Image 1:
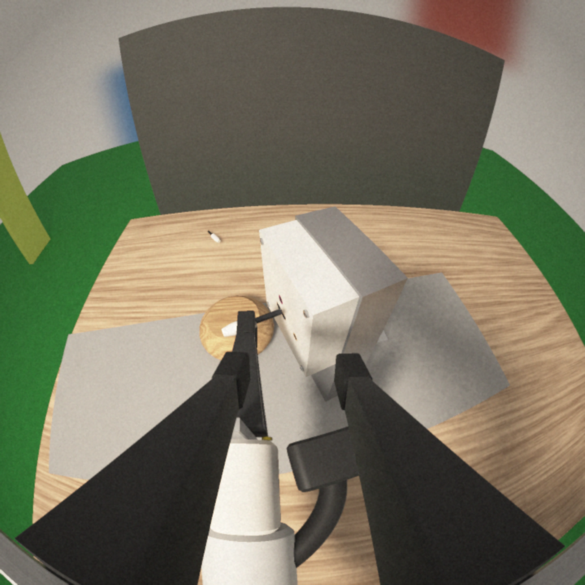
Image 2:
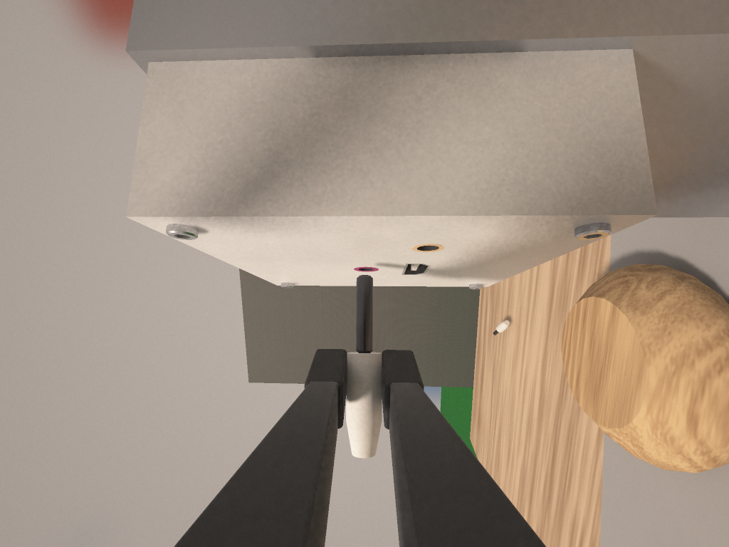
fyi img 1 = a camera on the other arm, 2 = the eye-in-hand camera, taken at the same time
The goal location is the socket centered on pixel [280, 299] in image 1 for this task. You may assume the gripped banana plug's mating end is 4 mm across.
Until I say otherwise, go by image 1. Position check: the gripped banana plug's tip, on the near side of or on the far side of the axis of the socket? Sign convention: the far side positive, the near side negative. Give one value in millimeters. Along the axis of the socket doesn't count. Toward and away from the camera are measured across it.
-5.2
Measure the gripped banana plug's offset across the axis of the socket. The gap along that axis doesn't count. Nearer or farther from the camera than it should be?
nearer
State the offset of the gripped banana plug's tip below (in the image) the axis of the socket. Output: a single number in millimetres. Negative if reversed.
7.3
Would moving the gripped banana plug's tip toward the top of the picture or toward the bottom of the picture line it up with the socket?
up
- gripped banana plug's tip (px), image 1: [281, 311]
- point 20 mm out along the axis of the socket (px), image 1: [252, 309]
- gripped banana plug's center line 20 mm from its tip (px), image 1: [252, 322]
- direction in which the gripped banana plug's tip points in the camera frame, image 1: [0.90, -0.33, 0.27]
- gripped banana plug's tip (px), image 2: [364, 275]
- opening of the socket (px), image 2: [366, 269]
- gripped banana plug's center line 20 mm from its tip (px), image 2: [364, 361]
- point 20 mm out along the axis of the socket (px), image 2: [365, 345]
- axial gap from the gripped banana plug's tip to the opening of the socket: 3.3 mm
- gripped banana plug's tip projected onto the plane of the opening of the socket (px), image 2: [365, 262]
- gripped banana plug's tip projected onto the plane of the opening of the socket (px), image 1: [286, 309]
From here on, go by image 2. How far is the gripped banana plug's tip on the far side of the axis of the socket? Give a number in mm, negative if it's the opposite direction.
-9.0
